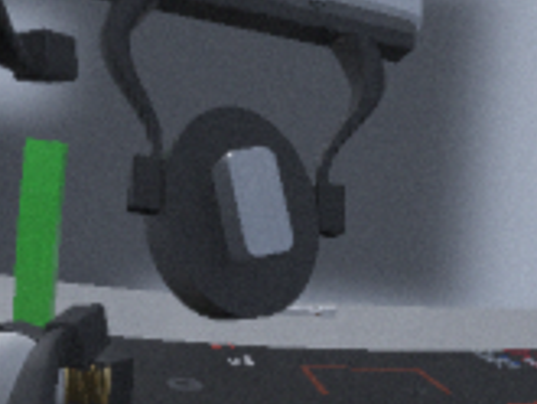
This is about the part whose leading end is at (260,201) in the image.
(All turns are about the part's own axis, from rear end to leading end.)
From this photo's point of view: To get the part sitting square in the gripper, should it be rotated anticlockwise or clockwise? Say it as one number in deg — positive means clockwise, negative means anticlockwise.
17

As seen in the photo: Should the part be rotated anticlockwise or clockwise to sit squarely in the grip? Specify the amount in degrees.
17° clockwise

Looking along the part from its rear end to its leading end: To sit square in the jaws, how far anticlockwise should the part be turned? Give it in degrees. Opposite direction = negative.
17

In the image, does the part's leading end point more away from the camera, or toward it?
Toward

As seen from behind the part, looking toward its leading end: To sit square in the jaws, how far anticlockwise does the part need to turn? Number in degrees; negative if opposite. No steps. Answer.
17
